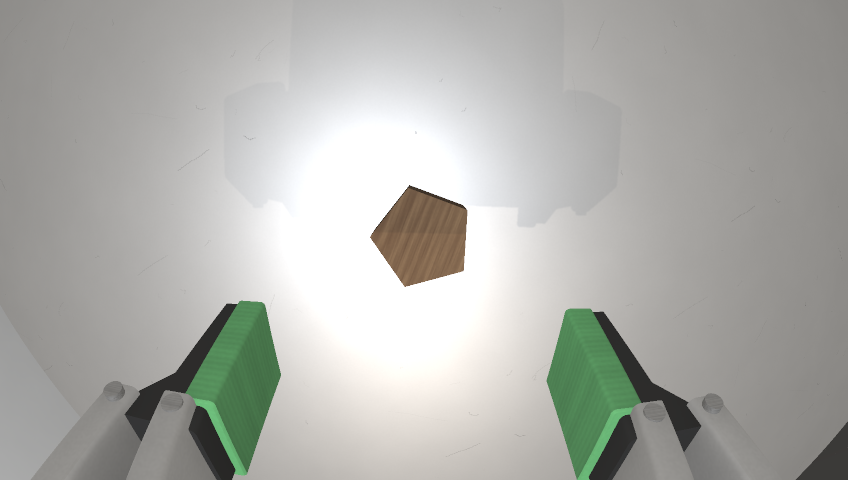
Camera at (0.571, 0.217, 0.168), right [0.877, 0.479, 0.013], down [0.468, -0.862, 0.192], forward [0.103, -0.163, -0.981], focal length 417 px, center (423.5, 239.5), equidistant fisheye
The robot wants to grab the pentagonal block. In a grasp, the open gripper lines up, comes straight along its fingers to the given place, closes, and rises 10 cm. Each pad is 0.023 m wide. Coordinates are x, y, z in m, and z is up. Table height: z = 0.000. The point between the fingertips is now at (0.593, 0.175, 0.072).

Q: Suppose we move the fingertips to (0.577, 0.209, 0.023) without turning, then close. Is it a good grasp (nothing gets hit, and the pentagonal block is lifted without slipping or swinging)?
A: No

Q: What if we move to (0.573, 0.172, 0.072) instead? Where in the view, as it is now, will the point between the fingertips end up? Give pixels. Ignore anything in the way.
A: (338, 323)

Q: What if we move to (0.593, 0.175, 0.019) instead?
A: (415, 286)
